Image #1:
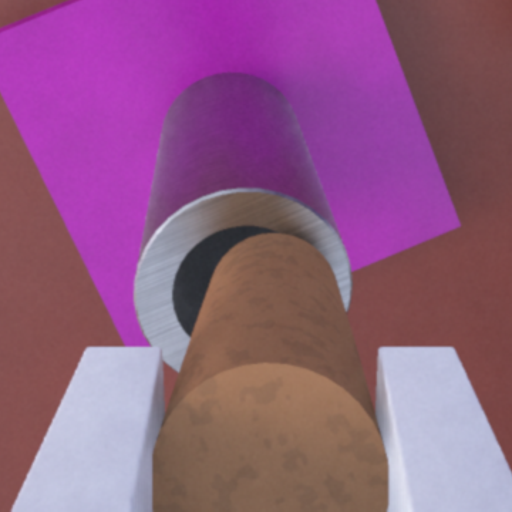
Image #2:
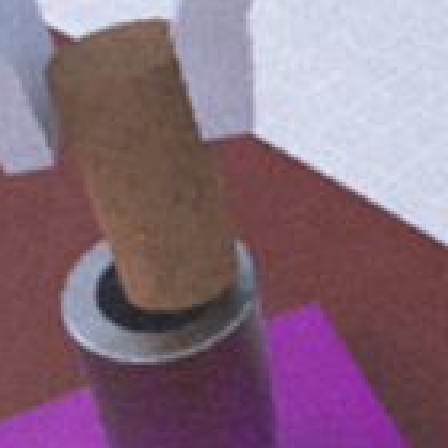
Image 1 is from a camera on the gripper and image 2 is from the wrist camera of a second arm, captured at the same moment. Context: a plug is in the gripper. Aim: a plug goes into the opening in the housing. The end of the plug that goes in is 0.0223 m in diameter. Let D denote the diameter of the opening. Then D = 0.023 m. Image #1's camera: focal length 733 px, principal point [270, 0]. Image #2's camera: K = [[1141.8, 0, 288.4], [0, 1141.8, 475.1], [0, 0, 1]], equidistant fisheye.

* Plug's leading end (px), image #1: [274, 298]
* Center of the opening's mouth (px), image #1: [244, 292]
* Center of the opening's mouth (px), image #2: [158, 285]
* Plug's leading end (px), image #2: [181, 274]
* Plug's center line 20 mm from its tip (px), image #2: [153, 178]
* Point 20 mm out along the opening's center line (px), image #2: [138, 200]
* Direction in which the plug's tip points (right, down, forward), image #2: [0.18, 0.69, 0.70]
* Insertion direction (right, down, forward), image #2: [0.08, 0.58, 0.81]
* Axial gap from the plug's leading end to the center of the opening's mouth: 2.1 mm
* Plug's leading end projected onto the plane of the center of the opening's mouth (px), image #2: [183, 282]
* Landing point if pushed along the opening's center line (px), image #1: [272, 291]

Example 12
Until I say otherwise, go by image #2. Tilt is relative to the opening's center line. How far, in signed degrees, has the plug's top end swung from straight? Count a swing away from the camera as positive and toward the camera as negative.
+10.0°

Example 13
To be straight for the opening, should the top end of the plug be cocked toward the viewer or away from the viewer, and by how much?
Toward the viewer, 10.0°

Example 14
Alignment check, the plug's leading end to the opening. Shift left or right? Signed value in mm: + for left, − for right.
4.5

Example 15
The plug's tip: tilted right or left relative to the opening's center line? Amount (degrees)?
3.9° right

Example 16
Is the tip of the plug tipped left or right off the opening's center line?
Right

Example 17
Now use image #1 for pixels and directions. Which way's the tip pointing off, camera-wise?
Away from the camera.

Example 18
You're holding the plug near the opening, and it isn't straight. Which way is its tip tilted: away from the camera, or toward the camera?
away
